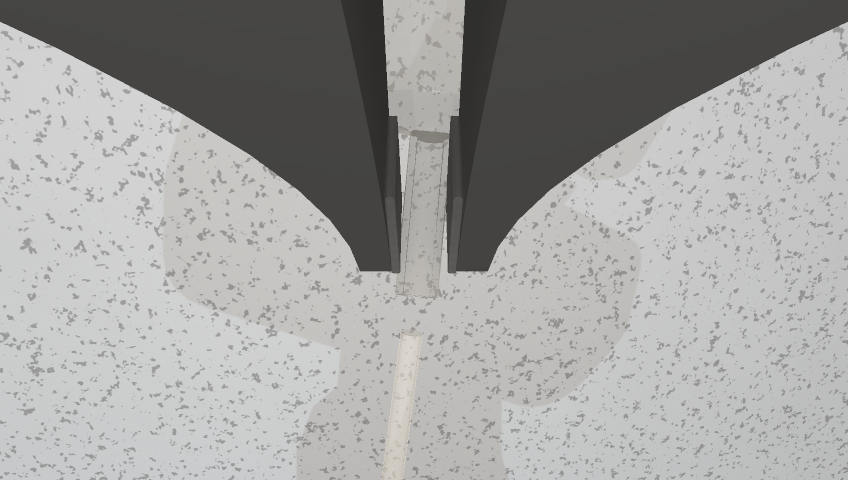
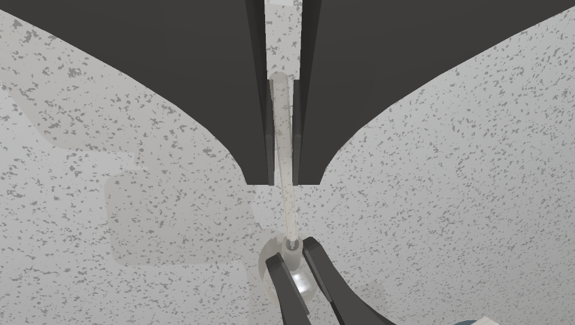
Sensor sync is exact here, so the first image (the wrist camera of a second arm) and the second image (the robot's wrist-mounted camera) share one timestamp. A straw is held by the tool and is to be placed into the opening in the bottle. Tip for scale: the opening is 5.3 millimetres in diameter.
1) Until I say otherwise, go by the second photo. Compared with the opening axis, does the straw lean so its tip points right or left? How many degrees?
right, 3.9°
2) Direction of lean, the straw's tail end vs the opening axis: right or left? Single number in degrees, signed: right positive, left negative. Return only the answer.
-3.9
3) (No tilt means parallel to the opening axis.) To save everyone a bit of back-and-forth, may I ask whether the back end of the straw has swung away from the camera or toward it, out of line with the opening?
Away
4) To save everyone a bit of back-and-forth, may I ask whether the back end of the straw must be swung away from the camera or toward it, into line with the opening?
Toward
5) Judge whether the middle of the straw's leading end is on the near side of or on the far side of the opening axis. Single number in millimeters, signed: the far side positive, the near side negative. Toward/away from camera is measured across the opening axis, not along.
1.1
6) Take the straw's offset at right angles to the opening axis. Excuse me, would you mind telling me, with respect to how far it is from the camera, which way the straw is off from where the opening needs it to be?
Too far from the camera
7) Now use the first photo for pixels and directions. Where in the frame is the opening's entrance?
(416,296)
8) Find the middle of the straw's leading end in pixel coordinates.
(411,332)
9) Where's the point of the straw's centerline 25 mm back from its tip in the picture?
(395,454)
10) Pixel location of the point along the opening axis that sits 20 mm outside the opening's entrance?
(406,403)
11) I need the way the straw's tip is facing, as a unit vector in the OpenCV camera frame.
[0.13, -0.98, -0.15]
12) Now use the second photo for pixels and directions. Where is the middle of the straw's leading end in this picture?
(292,236)
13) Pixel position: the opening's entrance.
(292,244)
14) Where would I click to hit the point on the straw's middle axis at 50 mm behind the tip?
(284,146)
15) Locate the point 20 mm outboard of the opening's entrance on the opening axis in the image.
(293,228)
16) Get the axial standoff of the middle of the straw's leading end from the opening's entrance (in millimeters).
7.1 mm
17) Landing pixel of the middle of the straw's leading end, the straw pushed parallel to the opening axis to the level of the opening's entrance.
(291,241)
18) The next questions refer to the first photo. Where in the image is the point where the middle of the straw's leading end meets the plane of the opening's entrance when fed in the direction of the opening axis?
(414,295)
